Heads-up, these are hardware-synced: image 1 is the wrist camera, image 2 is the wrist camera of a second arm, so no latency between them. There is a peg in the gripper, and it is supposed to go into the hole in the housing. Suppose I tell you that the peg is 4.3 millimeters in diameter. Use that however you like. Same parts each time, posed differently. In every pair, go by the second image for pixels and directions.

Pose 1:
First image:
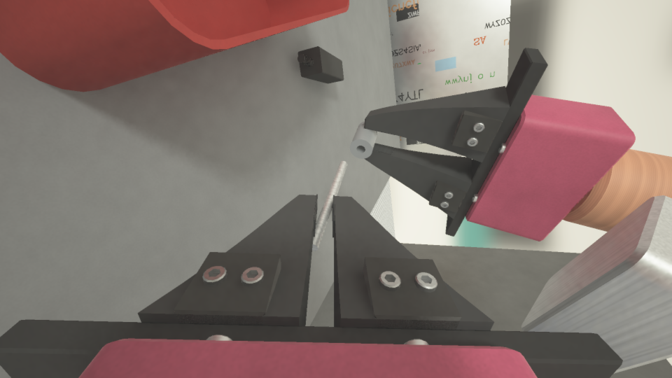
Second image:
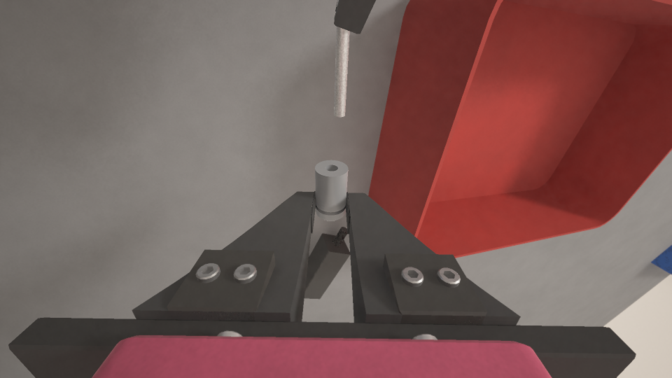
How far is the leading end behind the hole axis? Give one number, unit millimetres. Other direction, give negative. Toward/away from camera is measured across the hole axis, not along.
+5.7
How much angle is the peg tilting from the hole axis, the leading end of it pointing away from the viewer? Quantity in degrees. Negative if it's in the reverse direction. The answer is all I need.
+1.4
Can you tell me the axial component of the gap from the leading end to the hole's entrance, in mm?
19.9

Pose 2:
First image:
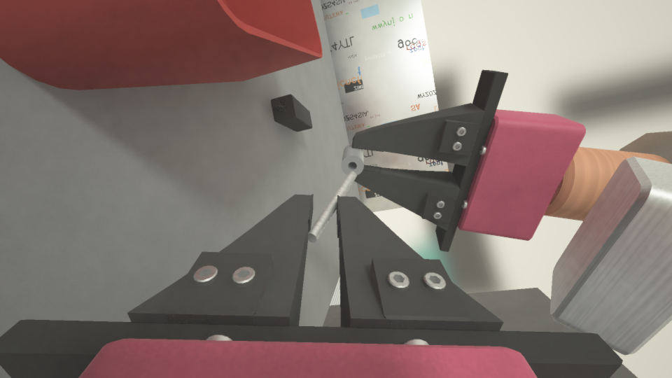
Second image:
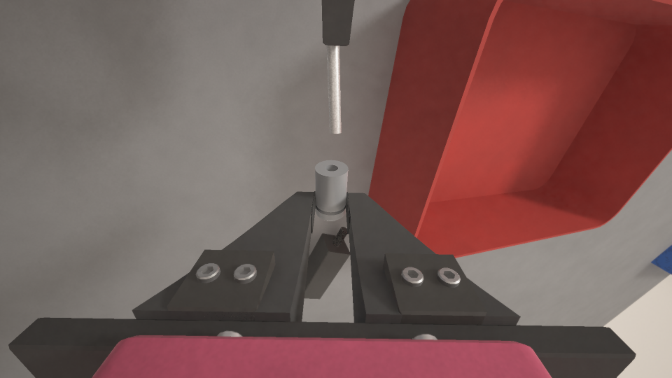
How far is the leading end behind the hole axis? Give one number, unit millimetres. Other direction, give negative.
-0.5
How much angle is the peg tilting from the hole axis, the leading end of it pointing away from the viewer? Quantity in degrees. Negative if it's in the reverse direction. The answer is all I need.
-14.9
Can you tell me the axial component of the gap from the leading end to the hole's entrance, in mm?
15.2

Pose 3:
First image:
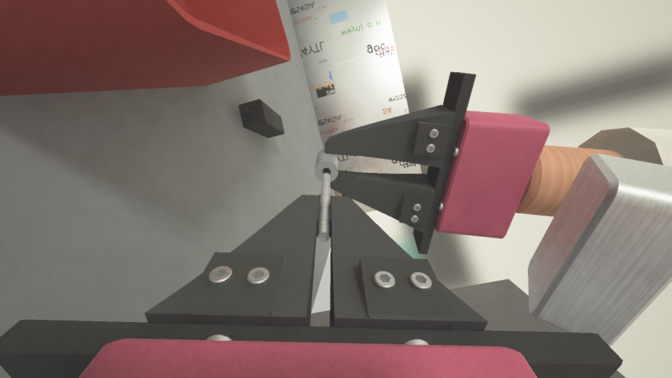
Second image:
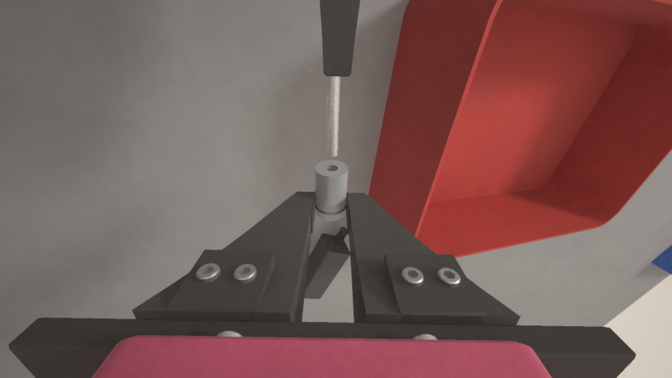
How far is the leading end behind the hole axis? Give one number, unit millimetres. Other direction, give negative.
0.0
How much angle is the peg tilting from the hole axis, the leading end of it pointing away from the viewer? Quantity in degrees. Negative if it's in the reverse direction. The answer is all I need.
0.0
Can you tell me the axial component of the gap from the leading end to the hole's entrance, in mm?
6.1

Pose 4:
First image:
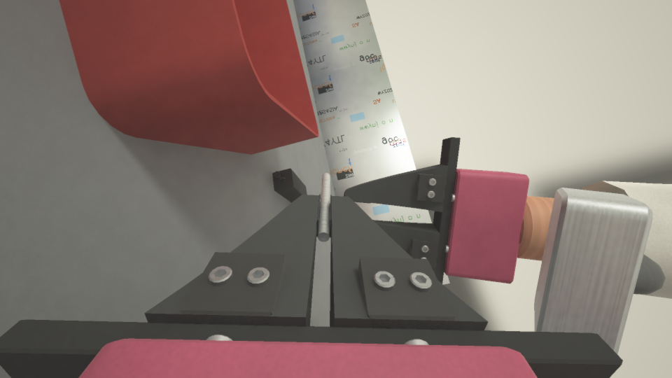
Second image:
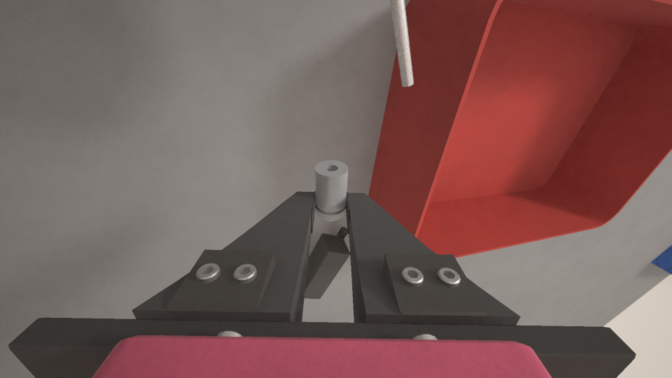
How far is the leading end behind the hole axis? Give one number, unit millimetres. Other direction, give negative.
+14.9
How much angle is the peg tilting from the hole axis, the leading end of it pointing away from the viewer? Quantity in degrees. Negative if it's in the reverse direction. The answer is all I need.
+8.2
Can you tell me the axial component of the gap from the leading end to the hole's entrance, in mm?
30.5
